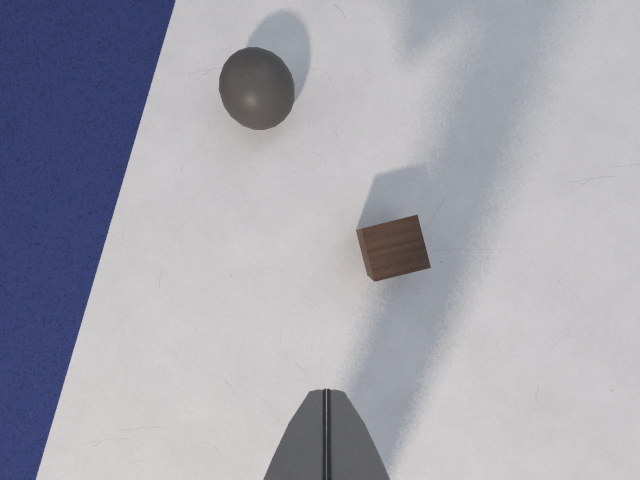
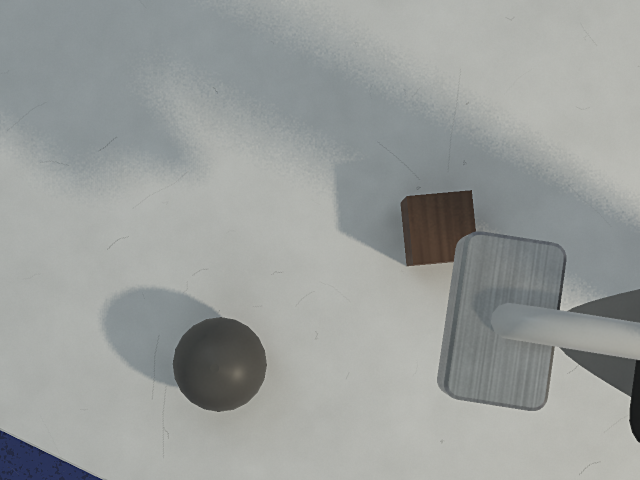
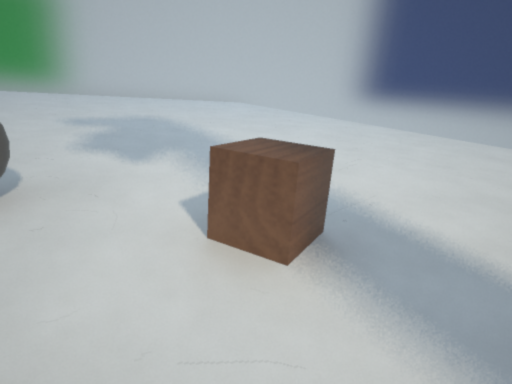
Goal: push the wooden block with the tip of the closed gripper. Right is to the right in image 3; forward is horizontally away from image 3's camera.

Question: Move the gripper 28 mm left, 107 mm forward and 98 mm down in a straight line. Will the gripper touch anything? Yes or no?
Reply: No
